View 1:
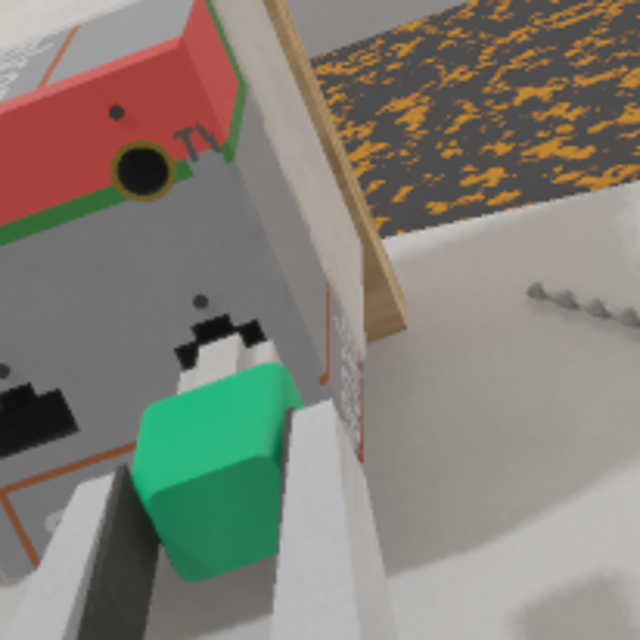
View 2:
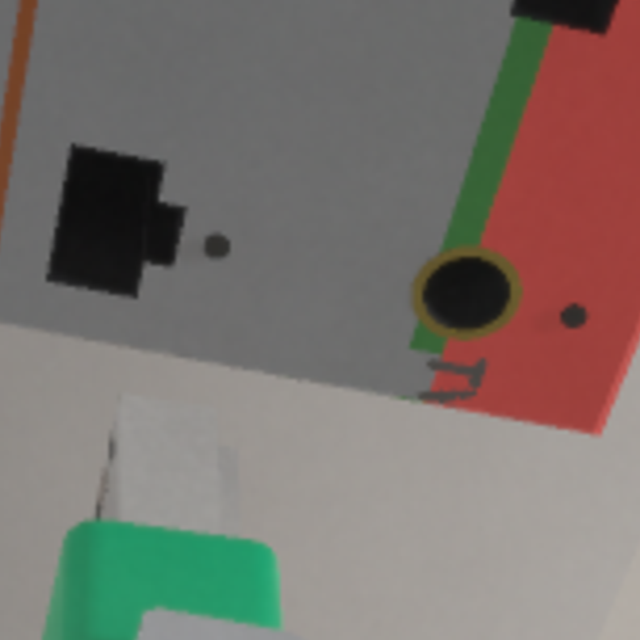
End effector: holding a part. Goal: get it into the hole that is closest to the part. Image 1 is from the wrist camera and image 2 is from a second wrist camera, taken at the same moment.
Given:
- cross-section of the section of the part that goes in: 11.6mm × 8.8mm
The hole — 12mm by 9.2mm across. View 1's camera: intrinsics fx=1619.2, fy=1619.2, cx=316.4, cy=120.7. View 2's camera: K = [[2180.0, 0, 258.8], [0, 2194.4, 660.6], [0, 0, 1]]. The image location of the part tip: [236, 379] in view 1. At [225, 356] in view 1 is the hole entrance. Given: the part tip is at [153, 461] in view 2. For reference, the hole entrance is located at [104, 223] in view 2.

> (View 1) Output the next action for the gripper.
Tilt the part's tail end 4 degrees away from the camera, pivoting on its tip. Shift the part 1.8 mm left and 7.3 mm away from the camera. Then guide it straight in.
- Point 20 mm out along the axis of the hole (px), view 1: [214, 430]
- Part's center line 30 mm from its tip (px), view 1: [227, 498]
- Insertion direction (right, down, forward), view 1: [0.01, -0.31, 0.95]
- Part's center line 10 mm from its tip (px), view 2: [152, 563]
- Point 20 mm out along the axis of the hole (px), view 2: [86, 385]
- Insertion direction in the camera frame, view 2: [0.01, -0.69, 0.72]
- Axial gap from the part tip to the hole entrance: 20.2 mm
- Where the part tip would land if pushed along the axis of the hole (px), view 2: [164, 294]
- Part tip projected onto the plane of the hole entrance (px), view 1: [245, 308]
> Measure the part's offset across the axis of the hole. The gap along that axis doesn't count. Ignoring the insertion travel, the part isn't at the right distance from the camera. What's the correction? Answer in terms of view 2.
Bring it closer to the camera.
